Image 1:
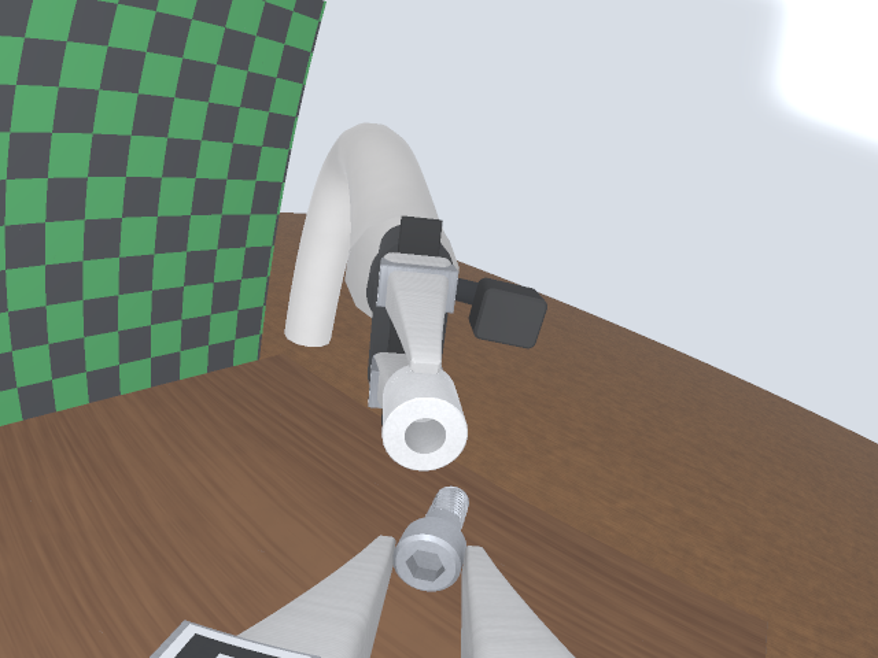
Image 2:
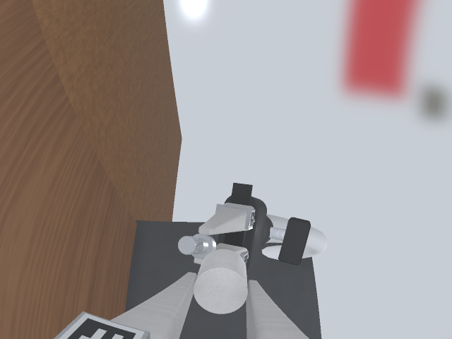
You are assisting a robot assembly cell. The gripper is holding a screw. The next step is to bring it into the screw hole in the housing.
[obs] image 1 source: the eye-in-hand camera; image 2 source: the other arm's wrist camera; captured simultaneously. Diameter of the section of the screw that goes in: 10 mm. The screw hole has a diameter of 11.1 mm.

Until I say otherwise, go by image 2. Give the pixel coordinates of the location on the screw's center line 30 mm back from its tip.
(202, 246)

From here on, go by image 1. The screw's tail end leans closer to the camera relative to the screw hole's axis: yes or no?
yes

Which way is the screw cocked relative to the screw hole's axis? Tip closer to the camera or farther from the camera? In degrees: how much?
farther, 15°

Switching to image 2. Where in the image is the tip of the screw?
(186, 245)

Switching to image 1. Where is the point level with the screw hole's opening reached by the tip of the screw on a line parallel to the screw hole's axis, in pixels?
(451, 497)

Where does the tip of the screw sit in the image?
(452, 501)

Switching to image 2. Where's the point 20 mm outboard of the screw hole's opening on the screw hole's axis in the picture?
(225, 255)

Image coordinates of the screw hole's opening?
(223, 269)

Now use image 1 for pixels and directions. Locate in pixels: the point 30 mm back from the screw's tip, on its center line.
(430, 554)

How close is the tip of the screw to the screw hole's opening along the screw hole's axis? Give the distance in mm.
2 mm

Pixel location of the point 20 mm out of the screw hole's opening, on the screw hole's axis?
(431, 479)

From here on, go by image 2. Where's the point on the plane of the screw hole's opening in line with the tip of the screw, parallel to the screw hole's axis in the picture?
(185, 246)

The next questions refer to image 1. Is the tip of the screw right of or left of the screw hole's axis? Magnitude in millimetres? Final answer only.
right, 4 mm

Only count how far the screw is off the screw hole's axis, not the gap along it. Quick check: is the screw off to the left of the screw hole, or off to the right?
It's off to the right.

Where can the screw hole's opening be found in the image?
(425, 436)

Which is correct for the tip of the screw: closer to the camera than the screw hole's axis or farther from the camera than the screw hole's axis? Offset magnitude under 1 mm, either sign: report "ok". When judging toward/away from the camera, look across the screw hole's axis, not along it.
farther

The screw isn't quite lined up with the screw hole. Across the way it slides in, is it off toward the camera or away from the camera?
away

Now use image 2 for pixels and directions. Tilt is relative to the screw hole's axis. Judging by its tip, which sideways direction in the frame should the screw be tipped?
Right

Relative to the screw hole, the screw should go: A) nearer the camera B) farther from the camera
B
